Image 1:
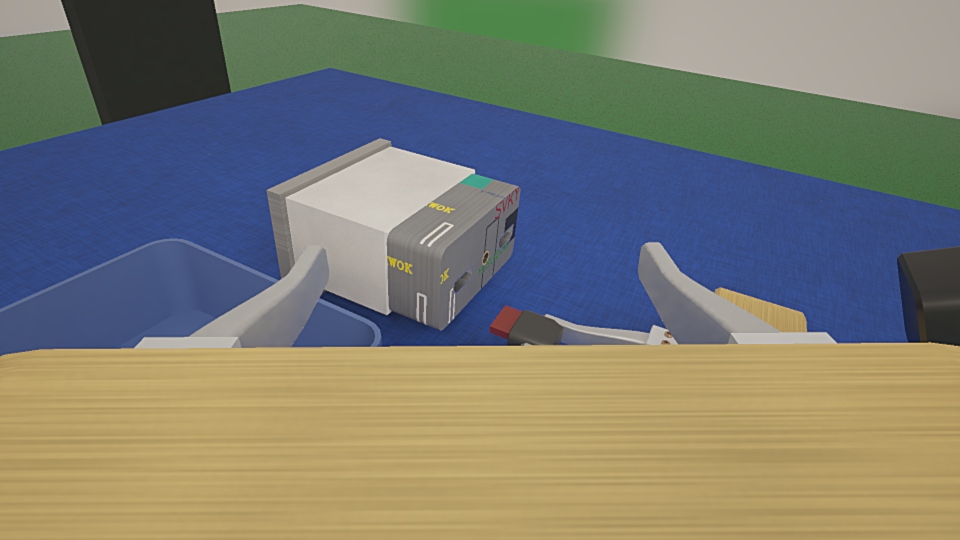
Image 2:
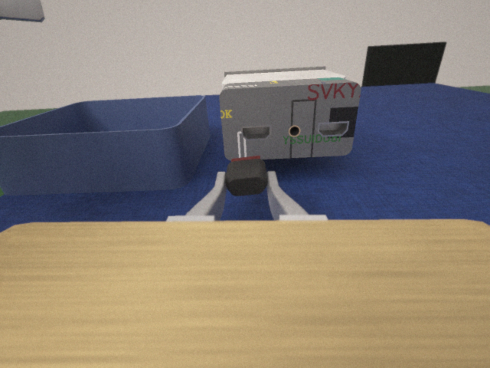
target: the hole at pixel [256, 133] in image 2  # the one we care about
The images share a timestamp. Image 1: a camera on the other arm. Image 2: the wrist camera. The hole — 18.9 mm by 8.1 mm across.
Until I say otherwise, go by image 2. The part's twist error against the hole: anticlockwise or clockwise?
The twist error is anticlockwise.
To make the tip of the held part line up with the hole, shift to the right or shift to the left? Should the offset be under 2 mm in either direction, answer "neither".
right
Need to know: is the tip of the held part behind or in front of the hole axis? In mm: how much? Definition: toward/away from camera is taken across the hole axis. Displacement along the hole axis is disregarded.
10.9 mm behind
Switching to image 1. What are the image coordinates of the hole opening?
[462, 280]
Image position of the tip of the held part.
[497, 320]
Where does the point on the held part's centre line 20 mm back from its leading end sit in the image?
[532, 334]
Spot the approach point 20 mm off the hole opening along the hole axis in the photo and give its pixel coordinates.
[496, 292]
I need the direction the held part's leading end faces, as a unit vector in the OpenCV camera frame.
[-0.89, -0.31, 0.35]
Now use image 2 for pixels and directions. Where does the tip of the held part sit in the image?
[246, 162]
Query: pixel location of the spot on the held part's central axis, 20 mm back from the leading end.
[246, 176]
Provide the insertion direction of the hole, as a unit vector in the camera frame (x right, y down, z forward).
[0.00, -0.47, 0.88]
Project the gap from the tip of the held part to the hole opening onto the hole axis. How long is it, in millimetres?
25.0 mm
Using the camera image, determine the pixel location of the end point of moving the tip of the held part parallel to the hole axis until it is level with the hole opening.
[246, 148]
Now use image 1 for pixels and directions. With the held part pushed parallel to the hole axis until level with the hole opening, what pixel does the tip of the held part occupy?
[454, 304]
